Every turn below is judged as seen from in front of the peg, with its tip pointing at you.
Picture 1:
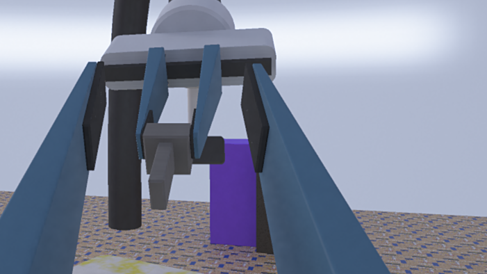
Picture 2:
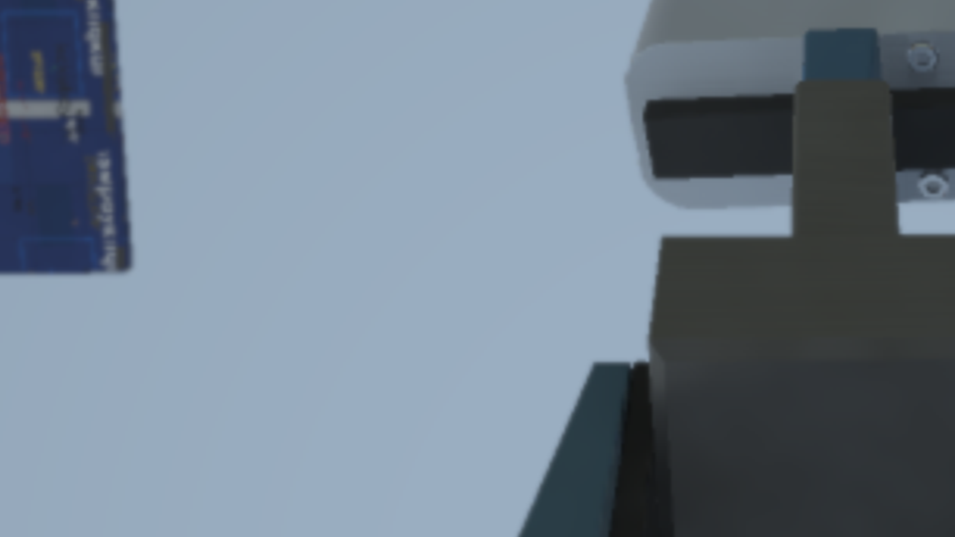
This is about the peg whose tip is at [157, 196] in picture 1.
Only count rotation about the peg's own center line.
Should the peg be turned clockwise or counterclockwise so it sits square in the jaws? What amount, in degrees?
counterclockwise, 1.4°
